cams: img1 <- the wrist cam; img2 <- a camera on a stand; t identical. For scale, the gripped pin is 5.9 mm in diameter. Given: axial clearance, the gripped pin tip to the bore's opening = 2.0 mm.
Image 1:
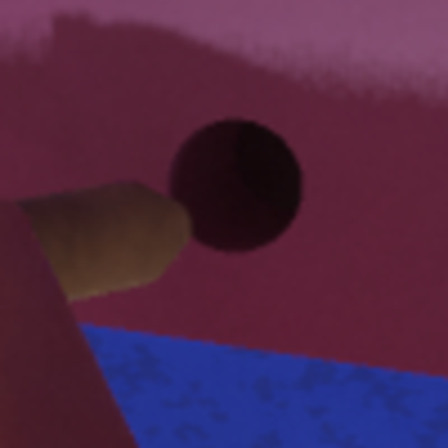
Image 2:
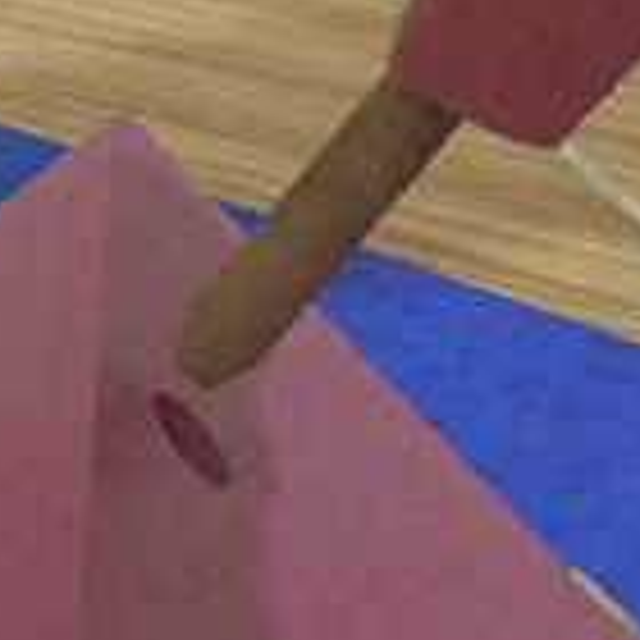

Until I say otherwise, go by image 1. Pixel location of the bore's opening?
(234, 186)
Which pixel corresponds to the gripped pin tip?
(168, 225)
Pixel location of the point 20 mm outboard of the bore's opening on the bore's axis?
(170, 221)
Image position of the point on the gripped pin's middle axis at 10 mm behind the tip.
(58, 247)
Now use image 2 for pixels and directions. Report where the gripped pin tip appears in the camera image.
(191, 374)
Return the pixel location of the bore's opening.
(192, 440)
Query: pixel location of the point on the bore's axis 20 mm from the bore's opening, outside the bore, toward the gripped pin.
(440, 259)
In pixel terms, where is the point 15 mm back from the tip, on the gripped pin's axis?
(338, 198)
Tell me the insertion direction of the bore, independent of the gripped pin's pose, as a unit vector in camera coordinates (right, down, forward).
[-0.70, 0.59, 0.41]
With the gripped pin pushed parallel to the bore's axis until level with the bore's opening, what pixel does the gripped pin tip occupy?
(167, 392)
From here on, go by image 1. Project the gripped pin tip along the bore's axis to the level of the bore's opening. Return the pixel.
(174, 222)
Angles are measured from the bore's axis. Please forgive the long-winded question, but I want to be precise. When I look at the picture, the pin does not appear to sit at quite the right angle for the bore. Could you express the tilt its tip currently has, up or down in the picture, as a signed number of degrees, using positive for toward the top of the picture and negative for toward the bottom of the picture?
+2°
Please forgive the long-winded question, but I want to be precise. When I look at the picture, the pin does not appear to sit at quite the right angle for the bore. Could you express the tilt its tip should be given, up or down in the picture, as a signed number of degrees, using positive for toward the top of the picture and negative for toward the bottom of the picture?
-2°
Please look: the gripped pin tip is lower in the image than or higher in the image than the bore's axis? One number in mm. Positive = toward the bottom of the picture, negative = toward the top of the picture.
+2
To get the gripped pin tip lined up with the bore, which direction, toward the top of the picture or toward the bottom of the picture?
up
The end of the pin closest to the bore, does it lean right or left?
It leans right.
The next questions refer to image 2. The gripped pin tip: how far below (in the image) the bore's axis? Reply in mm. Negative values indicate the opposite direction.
-3
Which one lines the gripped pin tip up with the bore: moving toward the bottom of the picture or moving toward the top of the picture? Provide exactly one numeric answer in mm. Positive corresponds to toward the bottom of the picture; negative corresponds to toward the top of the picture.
+3
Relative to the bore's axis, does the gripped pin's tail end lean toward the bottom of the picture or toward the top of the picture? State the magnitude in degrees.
up, 13°
